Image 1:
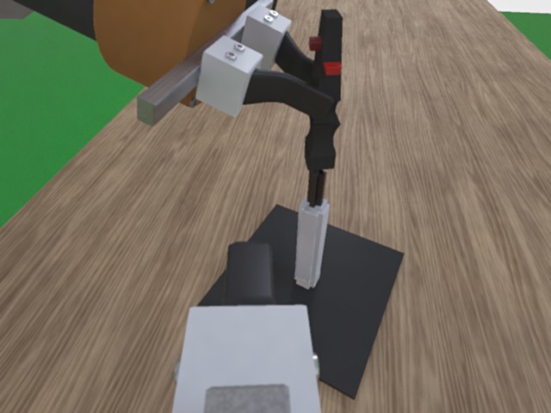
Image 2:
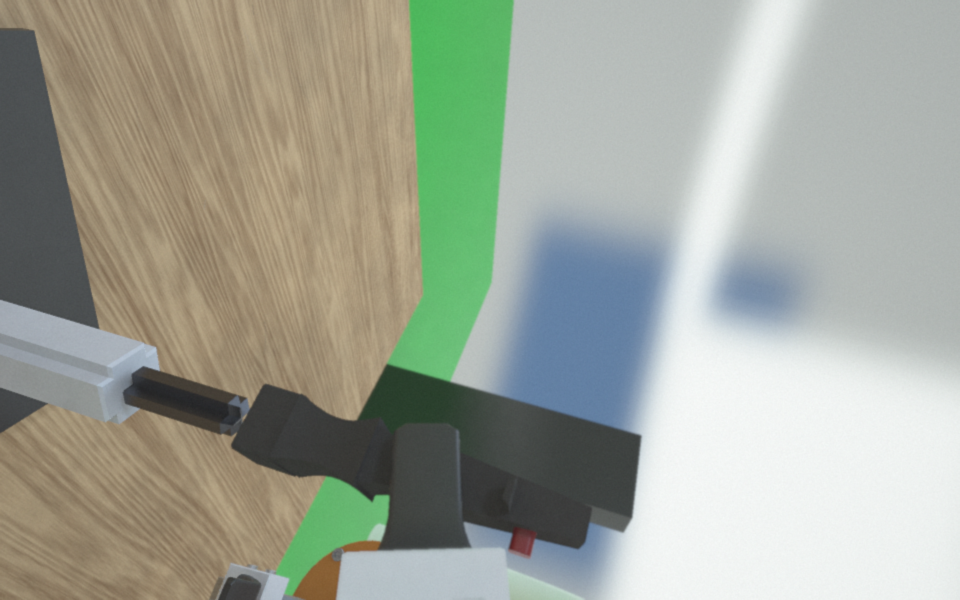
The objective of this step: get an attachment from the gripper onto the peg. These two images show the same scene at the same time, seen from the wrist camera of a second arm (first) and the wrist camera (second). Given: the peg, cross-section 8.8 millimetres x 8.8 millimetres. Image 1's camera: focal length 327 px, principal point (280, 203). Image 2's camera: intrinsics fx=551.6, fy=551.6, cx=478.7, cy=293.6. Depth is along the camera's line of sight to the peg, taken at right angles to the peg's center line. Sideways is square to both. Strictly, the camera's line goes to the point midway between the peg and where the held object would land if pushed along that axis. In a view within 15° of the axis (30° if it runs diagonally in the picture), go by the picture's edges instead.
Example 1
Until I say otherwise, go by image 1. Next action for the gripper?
Roll the attachment 33° clockwise, as seen from its tail end. Then push it straight on.
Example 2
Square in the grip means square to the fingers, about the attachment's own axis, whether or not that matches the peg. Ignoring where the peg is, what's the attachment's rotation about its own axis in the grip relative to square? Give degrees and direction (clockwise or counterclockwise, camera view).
20° counterclockwise
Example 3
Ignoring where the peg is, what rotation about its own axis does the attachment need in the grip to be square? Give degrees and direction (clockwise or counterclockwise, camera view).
20° clockwise
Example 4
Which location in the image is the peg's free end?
(318, 168)
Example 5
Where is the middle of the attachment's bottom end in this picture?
(318, 161)
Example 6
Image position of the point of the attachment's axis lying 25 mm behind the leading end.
(322, 117)
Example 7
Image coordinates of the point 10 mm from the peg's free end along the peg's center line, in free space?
(319, 152)
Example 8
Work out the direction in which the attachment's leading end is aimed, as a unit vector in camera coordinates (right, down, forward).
[0.01, 0.72, 0.70]
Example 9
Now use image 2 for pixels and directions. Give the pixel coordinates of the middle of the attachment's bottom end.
(260, 424)
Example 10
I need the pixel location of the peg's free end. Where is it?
(241, 418)
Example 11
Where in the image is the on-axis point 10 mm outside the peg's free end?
(284, 431)
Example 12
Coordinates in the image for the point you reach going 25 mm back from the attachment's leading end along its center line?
(371, 460)
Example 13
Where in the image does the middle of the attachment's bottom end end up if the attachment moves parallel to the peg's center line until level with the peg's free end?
(241, 418)
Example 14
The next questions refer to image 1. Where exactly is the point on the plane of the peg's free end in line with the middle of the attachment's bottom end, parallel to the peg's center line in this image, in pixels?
(318, 168)
